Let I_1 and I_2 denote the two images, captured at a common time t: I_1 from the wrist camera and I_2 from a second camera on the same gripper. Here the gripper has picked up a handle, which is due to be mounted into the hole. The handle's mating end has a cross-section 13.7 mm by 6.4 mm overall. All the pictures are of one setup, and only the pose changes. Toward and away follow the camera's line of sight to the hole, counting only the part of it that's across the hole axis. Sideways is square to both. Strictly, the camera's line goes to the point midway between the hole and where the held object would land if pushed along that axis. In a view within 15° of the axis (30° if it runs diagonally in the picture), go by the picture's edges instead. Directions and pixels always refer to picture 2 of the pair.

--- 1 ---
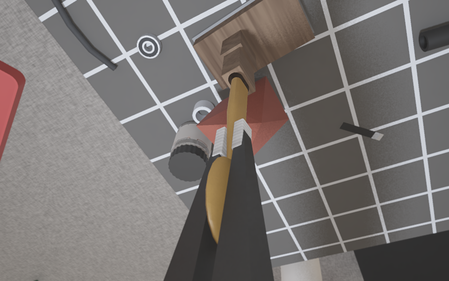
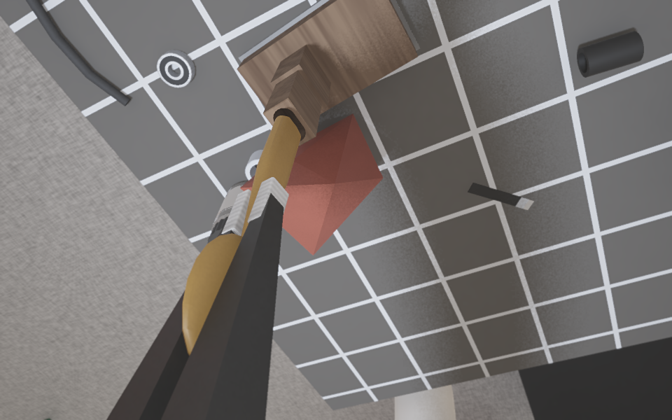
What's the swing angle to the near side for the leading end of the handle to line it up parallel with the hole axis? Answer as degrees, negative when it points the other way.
-6
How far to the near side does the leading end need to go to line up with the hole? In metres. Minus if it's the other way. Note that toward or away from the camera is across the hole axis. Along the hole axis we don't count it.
-0.003
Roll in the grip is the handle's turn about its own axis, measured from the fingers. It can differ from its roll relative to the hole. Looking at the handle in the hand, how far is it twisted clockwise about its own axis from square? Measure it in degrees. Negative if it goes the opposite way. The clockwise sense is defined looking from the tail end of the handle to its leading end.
0
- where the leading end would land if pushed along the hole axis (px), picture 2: [291, 120]
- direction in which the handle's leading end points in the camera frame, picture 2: [0.10, -0.64, 0.76]
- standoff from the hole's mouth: 0.004 m

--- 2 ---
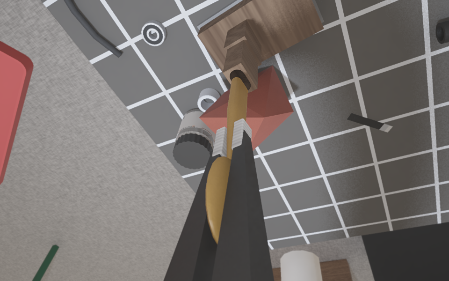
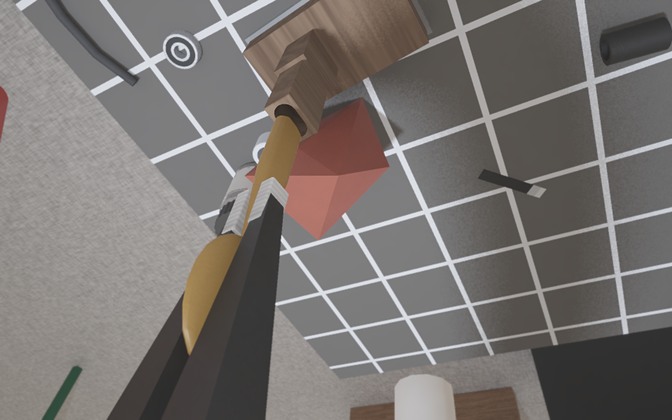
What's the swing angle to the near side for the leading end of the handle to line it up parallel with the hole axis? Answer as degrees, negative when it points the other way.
0
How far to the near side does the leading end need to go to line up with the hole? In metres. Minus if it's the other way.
0.000
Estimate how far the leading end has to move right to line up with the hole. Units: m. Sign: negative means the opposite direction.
0.000
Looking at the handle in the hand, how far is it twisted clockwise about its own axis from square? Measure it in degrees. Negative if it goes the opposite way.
0
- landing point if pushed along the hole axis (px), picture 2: [290, 121]
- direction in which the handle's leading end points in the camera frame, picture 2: [0.10, -0.64, 0.76]
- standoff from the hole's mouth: 0.003 m
